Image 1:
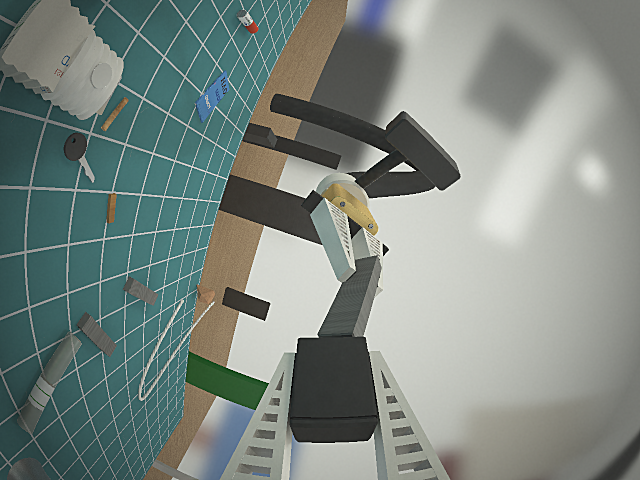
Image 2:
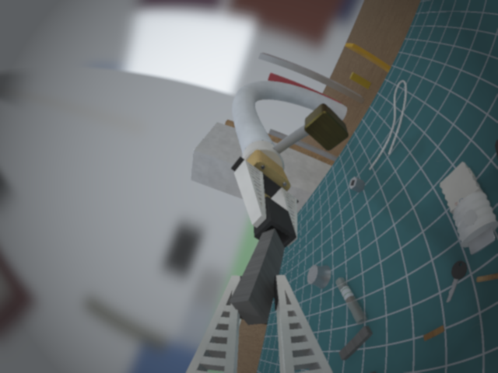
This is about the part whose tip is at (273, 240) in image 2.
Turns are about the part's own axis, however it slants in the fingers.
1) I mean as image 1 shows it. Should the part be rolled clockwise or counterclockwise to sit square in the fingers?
Counterclockwise

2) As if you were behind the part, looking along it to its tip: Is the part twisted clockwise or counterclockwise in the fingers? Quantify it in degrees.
Counterclockwise, 27 degrees

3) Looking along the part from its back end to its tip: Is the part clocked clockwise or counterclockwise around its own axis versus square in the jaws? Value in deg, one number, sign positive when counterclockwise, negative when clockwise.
+27

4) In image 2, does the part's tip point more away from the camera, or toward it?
Away

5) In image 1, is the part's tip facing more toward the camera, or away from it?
Toward
